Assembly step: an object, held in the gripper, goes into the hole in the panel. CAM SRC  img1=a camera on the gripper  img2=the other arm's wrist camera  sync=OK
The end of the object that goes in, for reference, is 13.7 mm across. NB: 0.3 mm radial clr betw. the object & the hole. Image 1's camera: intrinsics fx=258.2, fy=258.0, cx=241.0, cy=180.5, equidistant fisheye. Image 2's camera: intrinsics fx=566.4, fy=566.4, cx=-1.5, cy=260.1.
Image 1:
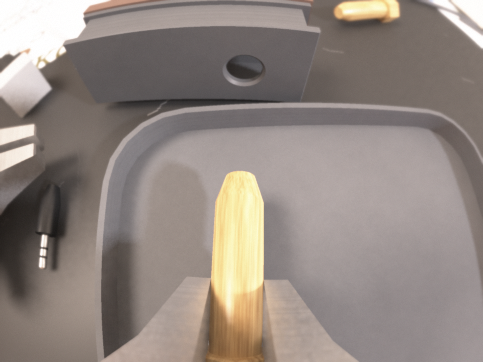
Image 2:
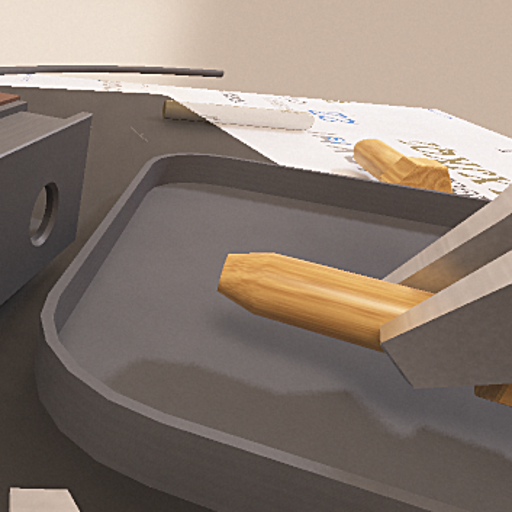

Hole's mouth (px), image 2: (44, 214)
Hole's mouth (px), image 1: (244, 71)
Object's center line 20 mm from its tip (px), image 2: (323, 300)
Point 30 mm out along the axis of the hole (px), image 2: (162, 245)
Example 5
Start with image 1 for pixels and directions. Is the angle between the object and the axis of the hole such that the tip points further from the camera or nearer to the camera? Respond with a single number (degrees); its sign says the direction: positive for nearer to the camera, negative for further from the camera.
0
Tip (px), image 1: (240, 177)
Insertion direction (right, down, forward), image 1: [0.03, -0.91, 0.41]
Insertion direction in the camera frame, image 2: [-0.87, -0.27, 0.42]
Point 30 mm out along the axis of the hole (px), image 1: (242, 134)
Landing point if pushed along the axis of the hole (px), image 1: (243, 75)
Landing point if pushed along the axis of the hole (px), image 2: (43, 223)
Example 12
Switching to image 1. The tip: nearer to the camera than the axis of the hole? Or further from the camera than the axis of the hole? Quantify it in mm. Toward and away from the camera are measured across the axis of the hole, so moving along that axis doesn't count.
2.5 mm further
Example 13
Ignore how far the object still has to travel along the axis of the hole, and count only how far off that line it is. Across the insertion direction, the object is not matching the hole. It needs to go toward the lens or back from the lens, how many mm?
Toward the lens, 2.5 mm.
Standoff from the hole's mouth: 44.0 mm
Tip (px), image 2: (223, 272)
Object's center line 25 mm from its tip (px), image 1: (237, 262)
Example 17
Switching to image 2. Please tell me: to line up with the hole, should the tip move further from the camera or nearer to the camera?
Nearer
